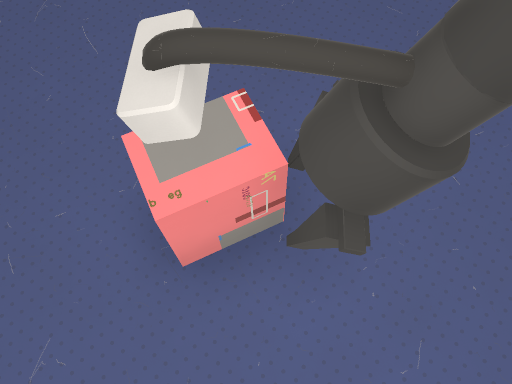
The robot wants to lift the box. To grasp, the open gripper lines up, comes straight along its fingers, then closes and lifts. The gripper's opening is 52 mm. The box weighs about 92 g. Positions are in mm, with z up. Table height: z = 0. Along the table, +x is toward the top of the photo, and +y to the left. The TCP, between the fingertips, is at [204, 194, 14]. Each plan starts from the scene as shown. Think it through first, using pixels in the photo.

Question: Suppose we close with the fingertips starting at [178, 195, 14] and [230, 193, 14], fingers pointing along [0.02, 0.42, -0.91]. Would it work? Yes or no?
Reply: Open fingertips: [294, 237] and [295, 169]
Their height above the table: 14 mm
Way in: clear.
Between the pads: nothing. They close 2 mm to the side of it.
Answer: No

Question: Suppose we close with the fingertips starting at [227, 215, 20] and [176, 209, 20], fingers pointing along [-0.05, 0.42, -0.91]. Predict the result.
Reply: Open fingertips: [264, 169] and [274, 238]
Their height above the table: 20 mm
Way in: a finger hits the box at [261, 162].
Answer: A finger hits the box on the way in.
